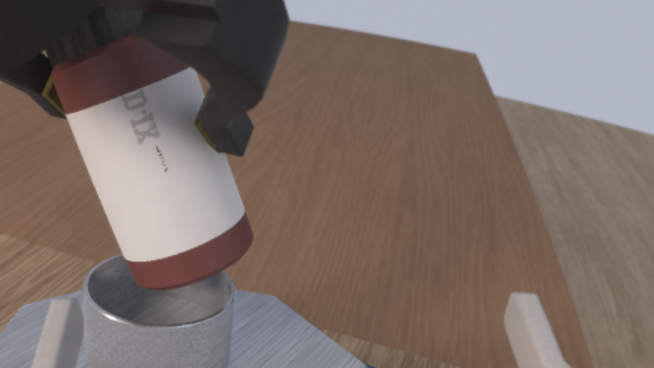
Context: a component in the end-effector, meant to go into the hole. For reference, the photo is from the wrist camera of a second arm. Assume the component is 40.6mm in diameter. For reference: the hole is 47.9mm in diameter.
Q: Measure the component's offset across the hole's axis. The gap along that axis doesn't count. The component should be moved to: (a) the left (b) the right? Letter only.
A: a
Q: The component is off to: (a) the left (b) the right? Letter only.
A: b
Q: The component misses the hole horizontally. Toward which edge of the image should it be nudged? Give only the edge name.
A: left
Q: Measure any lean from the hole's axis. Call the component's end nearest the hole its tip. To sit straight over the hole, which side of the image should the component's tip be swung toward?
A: Left
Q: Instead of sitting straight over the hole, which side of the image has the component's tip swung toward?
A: Right
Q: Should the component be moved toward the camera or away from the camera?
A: away from the camera
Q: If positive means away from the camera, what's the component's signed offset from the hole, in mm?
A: -3.9 mm
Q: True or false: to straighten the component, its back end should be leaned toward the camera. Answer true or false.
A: true
